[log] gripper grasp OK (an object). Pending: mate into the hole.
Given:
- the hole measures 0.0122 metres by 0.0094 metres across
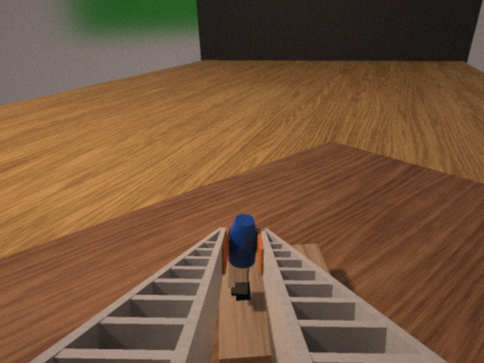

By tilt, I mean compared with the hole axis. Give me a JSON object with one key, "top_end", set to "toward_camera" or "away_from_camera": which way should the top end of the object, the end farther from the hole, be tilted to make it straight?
{"top_end": "toward_camera"}
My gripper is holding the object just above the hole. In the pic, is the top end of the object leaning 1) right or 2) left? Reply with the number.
1
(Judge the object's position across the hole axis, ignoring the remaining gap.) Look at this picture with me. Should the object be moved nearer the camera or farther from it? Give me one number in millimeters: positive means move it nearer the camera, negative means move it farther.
-6.4 mm
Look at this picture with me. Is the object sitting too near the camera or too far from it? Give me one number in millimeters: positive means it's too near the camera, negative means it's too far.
+6.4 mm
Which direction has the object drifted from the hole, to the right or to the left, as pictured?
It has drifted to the left.
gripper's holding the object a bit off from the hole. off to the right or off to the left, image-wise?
to the left
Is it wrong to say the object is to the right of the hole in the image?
Yes
